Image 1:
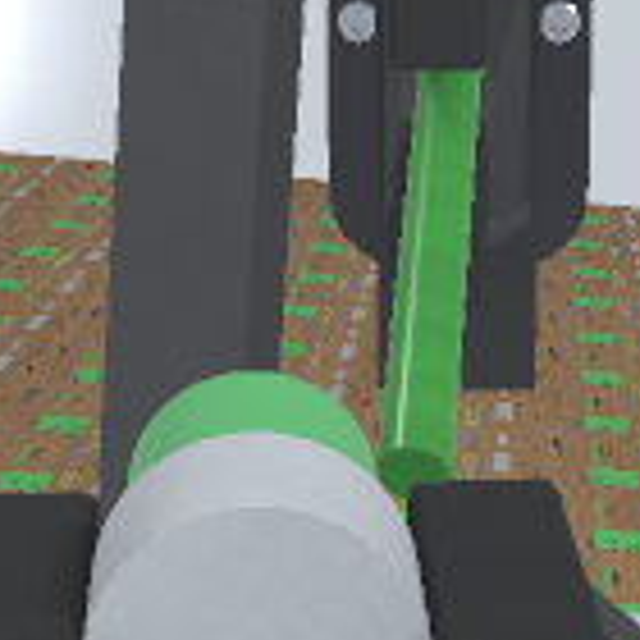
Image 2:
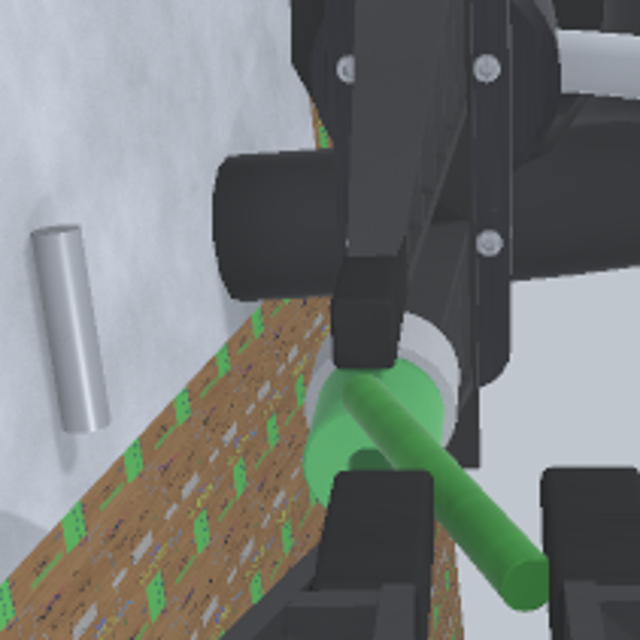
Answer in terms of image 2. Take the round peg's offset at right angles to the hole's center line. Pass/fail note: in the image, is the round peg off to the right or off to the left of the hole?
Off to the left
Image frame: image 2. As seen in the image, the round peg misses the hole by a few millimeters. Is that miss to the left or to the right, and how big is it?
To the left, 2 mm
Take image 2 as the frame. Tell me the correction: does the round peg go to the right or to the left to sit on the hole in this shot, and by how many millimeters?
To the right, 2 millimeters
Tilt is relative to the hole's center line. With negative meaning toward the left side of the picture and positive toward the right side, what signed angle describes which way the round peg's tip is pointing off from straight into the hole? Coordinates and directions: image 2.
-19°
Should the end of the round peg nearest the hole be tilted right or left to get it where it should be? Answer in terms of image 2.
right
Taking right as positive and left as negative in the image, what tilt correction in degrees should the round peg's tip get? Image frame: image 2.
19°
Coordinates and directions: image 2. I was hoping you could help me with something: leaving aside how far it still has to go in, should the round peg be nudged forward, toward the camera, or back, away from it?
back
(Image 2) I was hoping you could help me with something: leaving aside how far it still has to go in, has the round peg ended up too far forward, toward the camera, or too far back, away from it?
forward
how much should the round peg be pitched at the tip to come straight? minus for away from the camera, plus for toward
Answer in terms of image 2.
+13°
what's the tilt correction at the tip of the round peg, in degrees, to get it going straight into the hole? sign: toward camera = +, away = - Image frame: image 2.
+13°
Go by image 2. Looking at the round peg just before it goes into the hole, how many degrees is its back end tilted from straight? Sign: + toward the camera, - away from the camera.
+13°
